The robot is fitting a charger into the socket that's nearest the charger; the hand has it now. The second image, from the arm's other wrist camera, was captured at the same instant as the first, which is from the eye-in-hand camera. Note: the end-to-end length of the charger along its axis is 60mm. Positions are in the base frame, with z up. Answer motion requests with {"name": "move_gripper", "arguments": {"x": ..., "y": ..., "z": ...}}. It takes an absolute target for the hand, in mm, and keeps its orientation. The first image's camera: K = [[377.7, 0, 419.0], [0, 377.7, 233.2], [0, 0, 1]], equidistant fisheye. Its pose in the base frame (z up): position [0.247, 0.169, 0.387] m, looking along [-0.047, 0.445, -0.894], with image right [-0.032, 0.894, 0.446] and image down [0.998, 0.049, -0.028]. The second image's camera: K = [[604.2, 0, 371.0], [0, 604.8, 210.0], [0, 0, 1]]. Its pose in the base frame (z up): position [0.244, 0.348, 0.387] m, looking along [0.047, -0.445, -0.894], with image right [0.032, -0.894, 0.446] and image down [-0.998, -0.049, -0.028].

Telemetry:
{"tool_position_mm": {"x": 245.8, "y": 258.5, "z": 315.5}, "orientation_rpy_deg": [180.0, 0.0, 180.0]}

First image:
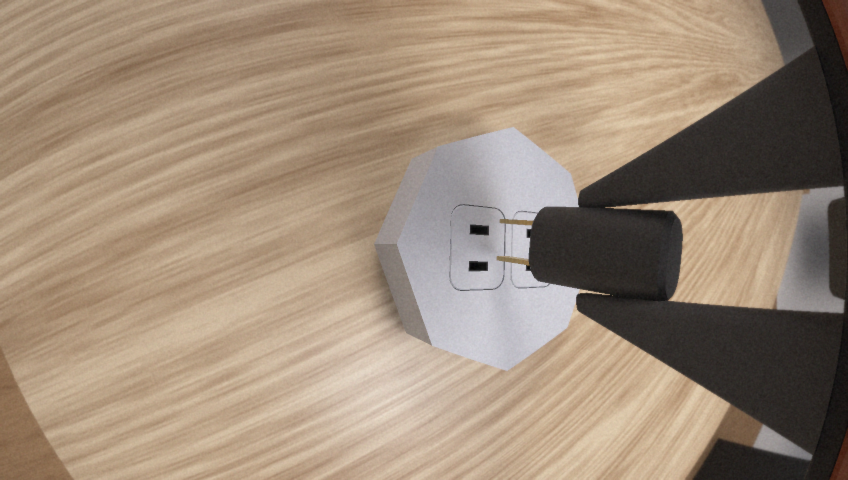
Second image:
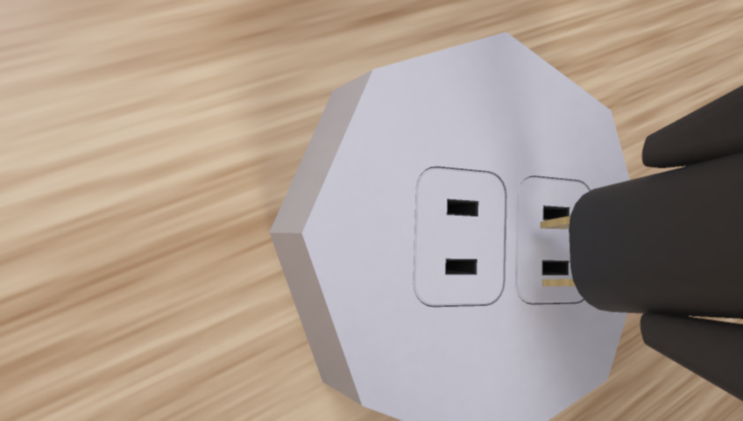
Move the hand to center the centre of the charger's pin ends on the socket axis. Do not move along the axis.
{"name": "move_gripper", "arguments": {"x": 248.9, "y": 252.2, "z": 315.5}}
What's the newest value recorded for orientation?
[180.0, 0.0, 180.0]
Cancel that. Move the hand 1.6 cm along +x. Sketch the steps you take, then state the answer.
Now at {"x": 245.8, "y": 258.5, "z": 315.5}
Move by {"x": 16.0, "y": 0.0, "z": 0.0}
x: 245.8 + 16.0 = 261.8
y: 258.5 + 0.0 = 258.5
z: 315.5 + 0.0 = 315.5
Final answer: {"name": "move_gripper", "arguments": {"x": 261.8, "y": 258.5, "z": 315.5}}
